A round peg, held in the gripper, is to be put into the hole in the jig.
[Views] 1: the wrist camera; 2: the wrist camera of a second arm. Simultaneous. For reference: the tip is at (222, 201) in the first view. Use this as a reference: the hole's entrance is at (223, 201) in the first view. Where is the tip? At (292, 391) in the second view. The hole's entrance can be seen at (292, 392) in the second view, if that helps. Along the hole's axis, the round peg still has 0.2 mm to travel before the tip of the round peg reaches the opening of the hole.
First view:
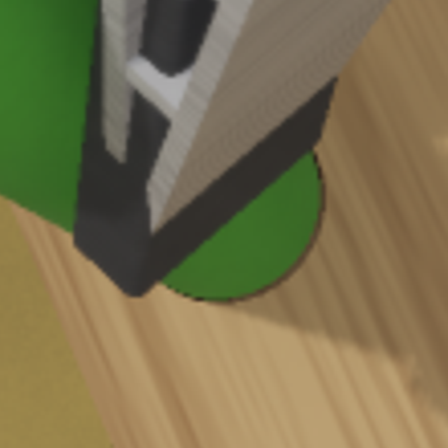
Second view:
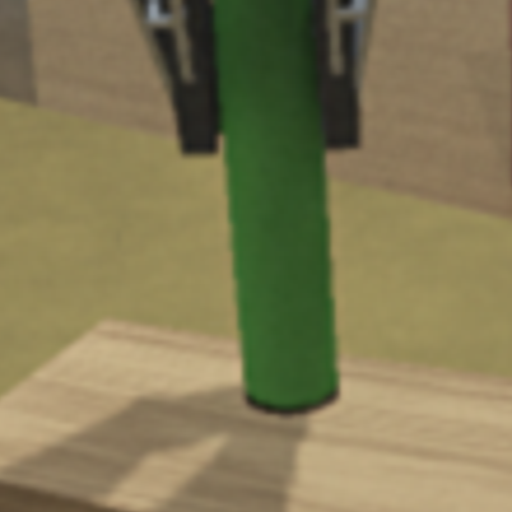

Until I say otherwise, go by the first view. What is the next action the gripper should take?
It's lined up and straight, so push it straight in.
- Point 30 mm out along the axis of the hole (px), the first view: (144, 142)
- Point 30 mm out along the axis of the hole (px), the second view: (281, 244)
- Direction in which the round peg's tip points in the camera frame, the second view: [0.02, 0.95, 0.30]
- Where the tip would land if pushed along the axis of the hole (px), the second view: (292, 392)
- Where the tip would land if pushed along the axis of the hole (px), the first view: (223, 201)
